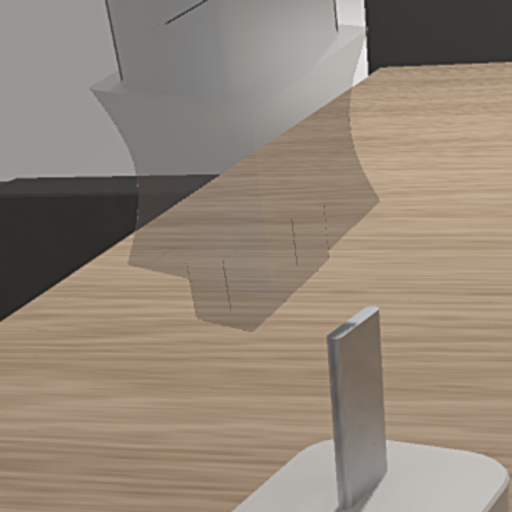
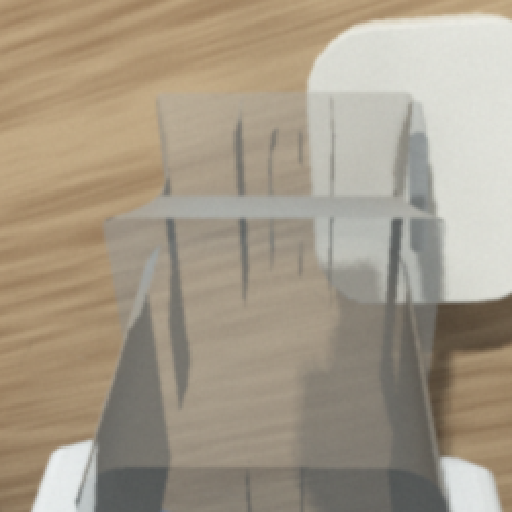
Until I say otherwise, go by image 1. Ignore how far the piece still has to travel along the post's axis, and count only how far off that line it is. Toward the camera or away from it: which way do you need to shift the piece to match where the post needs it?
Toward

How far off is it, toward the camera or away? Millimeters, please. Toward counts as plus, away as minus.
-11.7 mm

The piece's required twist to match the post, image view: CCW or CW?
CCW

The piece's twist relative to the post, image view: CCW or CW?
CW

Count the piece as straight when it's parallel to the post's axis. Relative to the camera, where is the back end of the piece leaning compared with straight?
Toward the camera

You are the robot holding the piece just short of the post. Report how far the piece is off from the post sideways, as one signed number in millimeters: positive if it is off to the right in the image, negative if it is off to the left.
-16.0 mm

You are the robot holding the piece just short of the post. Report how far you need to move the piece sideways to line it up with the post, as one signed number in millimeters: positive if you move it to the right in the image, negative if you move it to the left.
+16.0 mm

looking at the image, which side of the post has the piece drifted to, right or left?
left

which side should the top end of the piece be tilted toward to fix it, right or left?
right

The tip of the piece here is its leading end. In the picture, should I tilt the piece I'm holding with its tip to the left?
Yes
